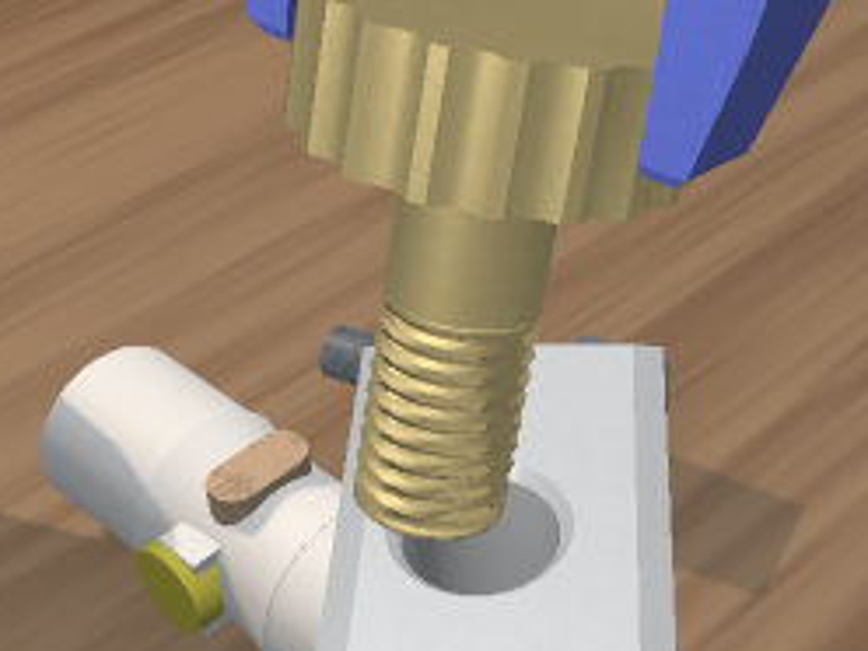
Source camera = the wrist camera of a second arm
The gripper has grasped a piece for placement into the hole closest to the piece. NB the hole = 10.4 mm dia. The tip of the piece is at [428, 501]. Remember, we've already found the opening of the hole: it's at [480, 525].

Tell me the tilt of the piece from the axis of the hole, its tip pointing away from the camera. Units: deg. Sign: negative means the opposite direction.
-13
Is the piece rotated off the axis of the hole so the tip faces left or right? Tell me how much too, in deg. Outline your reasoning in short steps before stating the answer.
Tip at [428, 501]
30 mm back along its center line: [504, 55]
If it were straight, that would be at [395, 105]
The difference has a component of 113.4 px right
At about 18.09 px/mm, that's 113.4 / 18.09 = 6.3 mm
Its tail end leans asin(6.3 / 30) = 12° that way, so its tip points left
=> Left, 12°
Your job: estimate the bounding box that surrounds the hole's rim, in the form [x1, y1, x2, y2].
[399, 469, 559, 585]
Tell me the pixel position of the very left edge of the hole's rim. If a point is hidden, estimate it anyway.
[399, 532]
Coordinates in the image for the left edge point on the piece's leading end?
[352, 494]
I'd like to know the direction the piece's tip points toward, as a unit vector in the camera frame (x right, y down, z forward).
[-0.18, 0.90, 0.39]
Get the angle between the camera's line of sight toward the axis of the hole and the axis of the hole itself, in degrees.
44°
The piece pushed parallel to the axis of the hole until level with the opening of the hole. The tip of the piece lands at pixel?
[430, 525]
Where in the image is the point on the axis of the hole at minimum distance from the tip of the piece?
[478, 502]
